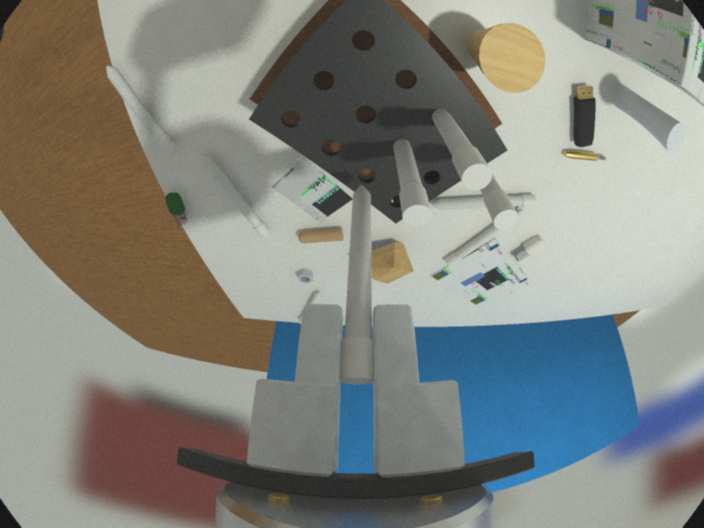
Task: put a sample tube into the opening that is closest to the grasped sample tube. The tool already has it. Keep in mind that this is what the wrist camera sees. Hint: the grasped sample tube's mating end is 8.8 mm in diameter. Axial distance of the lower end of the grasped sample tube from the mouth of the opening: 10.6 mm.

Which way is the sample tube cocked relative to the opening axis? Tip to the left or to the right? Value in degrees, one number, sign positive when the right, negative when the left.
0
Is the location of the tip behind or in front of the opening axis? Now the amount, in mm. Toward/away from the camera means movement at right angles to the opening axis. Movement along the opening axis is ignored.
0 mm
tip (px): (361,186)
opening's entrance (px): (367,176)
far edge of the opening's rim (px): (366,183)
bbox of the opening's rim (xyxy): [358, 168, 375, 183]
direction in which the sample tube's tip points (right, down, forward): [0.04, -0.80, 0.60]
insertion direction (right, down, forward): [0.04, -0.80, 0.60]
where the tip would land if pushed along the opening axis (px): (362,175)
